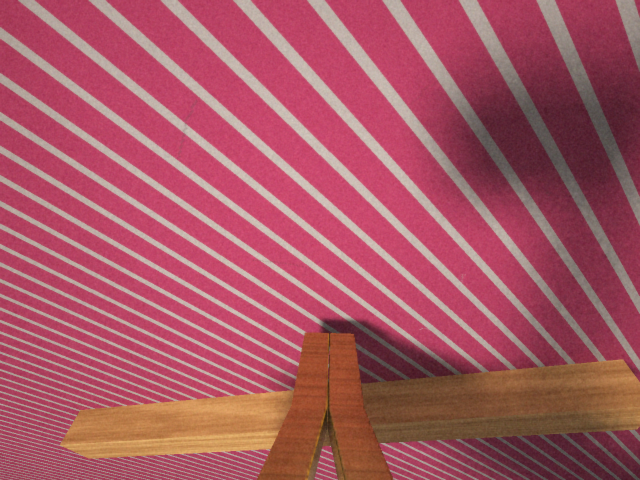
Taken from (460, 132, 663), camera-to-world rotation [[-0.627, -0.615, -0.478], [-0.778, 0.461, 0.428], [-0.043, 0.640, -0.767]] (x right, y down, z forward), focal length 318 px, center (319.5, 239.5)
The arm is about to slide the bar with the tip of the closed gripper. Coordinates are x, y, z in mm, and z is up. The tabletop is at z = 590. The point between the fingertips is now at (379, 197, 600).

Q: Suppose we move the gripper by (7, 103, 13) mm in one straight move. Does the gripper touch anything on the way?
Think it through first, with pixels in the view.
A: Path of the gripper's tip: (329, 347) to (141, 438)
Height above the table: 10 mm to 23 mm
Nothing is in the way.
Answer: No
